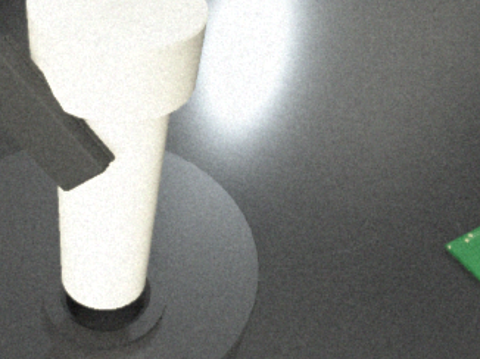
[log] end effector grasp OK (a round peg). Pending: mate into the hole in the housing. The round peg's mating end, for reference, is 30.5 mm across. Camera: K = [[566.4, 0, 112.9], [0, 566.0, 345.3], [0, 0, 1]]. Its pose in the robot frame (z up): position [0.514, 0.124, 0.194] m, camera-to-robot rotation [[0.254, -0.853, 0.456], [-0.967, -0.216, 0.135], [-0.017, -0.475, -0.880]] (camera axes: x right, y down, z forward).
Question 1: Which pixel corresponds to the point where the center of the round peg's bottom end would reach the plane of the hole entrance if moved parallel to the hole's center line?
(105, 295)
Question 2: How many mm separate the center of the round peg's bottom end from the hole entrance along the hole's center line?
13.2 mm
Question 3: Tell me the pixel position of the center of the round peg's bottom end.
(104, 275)
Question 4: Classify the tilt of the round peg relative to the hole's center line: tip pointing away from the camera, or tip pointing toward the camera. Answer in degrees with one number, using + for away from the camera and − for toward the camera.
-5
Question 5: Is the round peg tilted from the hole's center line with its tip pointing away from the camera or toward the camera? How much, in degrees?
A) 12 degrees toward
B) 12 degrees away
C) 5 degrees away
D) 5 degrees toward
D
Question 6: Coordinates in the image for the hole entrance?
(105, 291)
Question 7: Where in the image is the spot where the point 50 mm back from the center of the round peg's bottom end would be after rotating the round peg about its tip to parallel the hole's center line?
(98, 173)
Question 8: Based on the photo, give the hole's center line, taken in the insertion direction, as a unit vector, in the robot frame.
[0.00, 0.00, -1.00]
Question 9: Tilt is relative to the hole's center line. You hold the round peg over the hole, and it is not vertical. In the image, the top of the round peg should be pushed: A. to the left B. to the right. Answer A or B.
A
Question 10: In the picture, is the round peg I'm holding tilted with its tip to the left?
Yes
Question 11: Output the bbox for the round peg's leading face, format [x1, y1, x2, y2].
[62, 244, 145, 309]
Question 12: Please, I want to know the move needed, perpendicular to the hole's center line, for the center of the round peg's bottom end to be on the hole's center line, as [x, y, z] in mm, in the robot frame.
[1.6, 0.4, 0.0]
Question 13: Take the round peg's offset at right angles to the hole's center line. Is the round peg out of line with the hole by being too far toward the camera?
Yes
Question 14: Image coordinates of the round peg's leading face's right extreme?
(145, 275)
